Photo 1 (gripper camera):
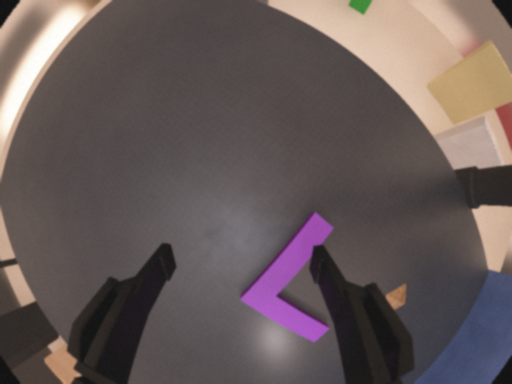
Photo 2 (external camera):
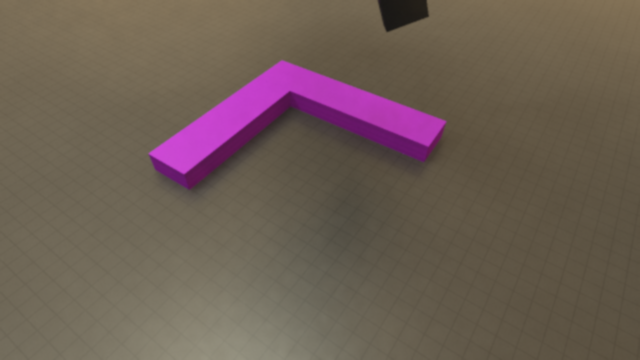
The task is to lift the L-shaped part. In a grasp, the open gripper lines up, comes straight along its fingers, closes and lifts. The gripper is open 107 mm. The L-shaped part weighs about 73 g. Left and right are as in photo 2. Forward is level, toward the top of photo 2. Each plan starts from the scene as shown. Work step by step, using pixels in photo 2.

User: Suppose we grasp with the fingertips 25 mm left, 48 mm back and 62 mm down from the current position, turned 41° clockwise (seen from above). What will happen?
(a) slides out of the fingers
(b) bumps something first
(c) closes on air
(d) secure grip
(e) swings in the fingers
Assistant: Open fingertips: [294, 149] and [381, 70]
Their height above the table: 7 mm
Way in: clear.
The fingers overlap it by 10 mm from their tips.
Width at the pads: 28 mm
Once gripped, the pads press on it head-on.
Weight: about 73 g
Center of mass: [297, 114]
The pads can hold that.
Answer: d

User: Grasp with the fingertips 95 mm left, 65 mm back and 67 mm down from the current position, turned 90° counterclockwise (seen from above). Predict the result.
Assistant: Open fingertips: [149, 130] and [316, 121]
Their height above the table: 2 mm
Way in: a finger hits the L-shaped part at [328, 106].
Answer: A finger hits the L-shaped part on the way in.
